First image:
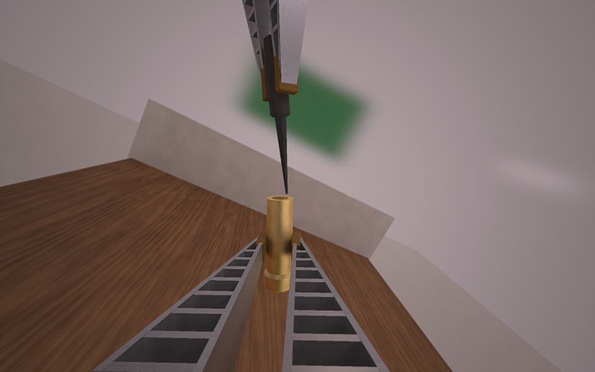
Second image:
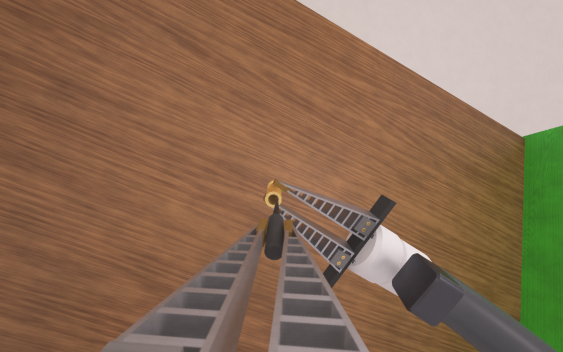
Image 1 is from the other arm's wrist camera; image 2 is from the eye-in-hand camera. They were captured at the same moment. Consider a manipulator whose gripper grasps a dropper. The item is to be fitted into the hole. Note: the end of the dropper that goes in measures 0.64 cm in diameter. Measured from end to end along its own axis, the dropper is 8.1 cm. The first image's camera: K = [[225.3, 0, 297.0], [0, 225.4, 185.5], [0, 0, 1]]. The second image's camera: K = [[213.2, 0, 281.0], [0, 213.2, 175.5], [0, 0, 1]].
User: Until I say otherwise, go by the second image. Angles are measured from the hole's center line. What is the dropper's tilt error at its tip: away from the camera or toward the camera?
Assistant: The tip is off by 6.3° toward the camera.
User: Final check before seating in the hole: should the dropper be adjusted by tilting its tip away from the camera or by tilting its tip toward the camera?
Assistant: It should be adjusted by tilting its tip 6.3° away from the camera.
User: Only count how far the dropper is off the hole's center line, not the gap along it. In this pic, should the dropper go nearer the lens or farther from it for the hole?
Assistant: Farther
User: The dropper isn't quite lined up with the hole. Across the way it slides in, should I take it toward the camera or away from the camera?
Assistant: away
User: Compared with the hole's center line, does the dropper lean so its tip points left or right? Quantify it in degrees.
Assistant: left, 1.2 deg
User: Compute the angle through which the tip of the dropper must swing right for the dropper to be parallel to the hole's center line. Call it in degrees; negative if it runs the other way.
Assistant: 1.2
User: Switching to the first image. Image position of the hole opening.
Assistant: (279, 197)
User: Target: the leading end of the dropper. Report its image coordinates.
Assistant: (286, 193)
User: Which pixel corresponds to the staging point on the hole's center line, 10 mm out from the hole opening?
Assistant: (280, 180)
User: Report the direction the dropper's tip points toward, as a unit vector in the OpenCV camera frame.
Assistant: [0.07, 0.98, 0.20]
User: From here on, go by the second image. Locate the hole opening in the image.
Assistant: (273, 199)
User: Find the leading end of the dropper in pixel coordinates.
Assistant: (277, 197)
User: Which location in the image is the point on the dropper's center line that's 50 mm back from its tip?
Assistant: (275, 225)
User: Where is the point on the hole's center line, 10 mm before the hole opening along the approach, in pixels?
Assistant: (272, 202)
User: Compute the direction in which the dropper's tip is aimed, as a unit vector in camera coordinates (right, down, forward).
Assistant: [0.00, -0.27, 0.96]
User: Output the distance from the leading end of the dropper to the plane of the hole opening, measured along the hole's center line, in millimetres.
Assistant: 2.8 mm
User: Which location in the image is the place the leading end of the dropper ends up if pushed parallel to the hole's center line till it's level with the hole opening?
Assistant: (277, 196)
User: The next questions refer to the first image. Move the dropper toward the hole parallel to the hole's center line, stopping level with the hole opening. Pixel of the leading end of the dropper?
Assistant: (286, 198)
